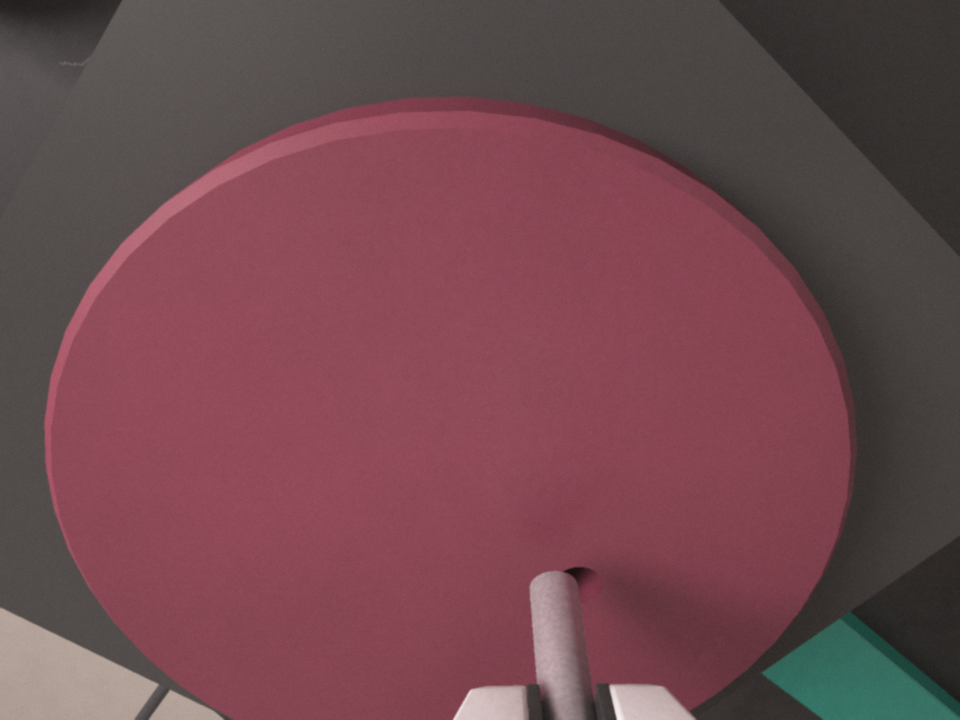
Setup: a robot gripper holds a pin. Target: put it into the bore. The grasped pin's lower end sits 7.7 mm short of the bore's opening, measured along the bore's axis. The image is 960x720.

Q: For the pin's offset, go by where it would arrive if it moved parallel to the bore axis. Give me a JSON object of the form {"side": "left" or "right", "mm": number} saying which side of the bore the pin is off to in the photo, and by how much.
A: {"side": "left", "mm": 3.4}
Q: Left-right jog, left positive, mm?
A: -3.4 mm
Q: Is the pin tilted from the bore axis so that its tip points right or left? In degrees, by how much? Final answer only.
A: Right, 1°
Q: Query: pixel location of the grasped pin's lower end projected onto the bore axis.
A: (584, 626)
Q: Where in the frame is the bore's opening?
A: (577, 585)
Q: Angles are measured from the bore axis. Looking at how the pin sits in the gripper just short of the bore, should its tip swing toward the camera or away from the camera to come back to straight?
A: Its tip should swing 5° away from the camera.
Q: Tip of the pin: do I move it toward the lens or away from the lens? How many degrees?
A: Away from the lens, 5°
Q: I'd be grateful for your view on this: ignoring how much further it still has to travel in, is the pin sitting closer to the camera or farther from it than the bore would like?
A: closer
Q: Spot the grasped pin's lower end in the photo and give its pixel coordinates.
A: (553, 587)
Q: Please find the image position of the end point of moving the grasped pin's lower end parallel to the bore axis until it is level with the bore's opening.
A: (548, 548)
